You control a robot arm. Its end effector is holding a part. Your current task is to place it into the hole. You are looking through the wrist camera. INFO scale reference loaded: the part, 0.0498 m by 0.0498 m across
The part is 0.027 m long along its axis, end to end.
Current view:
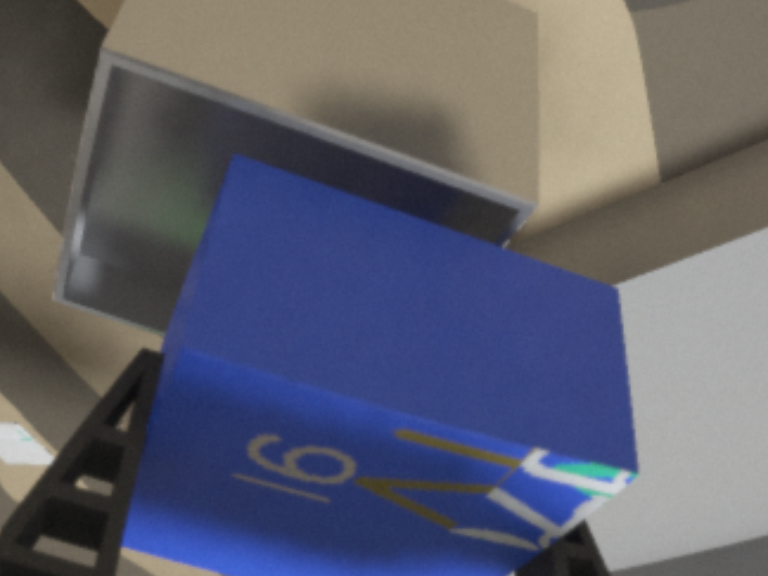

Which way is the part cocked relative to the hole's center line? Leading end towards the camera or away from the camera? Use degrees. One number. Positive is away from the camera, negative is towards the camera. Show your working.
If it were straight, the part would be seen about 57° from end-on
It's seen about 53° from end-on
Its tail end leans 57 - 53 = 4° towards the camera, so its leading end points away from the camera
Answer: 4
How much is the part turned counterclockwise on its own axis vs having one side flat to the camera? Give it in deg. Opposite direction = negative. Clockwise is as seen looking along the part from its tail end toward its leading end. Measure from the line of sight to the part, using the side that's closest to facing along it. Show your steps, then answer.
Across its leading end, its midline runs from [184, 283] to [523, 388]
Square to the camera, that would run from [180, 317] to [542, 359]
So it's rolled about 17° clockwise
Answer: -17
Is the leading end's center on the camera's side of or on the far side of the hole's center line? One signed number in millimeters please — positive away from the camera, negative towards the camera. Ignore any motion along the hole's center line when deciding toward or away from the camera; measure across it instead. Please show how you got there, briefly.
Leading end at [361, 340], hole at [261, 260]
Gap along the axis ≈ 6.2 mm
Pushed straight in, it lands at [366, 302]
Its miss has a component of 22.5 px away from the camera
Scale that way ≈ 4.31 px/mm
Offset = 22.5 / 4.31 = 5.2 mm
Answer: 5.2
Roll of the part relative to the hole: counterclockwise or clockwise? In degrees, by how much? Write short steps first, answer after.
Across its leading end, its midline runs from [184, 283] to [523, 388]
Matched to the hole, that would run from [184, 283] to [523, 388]
So it's rolled about 0°
Answer: 0 degrees
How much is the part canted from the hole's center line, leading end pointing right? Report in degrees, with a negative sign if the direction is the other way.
-1
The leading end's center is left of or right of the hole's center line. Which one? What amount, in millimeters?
15.1 mm right
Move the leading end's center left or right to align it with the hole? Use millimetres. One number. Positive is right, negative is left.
-15.1
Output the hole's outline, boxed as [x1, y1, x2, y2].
[62, 64, 520, 394]
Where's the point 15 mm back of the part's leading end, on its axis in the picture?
[350, 434]
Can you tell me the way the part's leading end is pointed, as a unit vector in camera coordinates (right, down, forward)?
[0.01, -0.71, 0.71]
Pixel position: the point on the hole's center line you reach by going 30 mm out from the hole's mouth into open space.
[218, 463]
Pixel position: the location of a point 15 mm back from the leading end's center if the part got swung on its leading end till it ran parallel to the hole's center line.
[348, 438]
